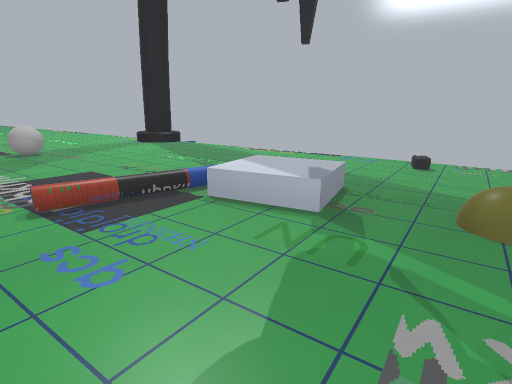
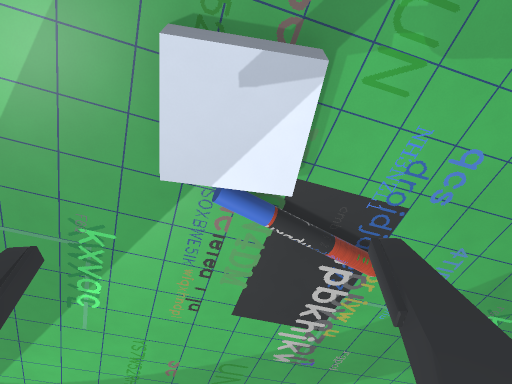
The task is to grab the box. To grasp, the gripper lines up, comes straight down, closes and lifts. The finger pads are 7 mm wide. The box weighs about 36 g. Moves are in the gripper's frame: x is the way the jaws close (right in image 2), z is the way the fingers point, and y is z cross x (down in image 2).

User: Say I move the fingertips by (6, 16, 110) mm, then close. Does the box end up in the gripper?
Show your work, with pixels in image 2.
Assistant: Open fingertips: (151, 134) and (325, 129)
Their height above the table: 9 mm
Way in: clear.
The fingers overlap it by 12 mm from their tips.
Width at the pads: 83 mm
Once gripped, the pads press on it about 10° from head-on.
Weight: about 36 g
Center of mass: (236, 118), 9 mm horizontally from the middle of where it's gripped
The pads can hold that.
Answer: Yes.
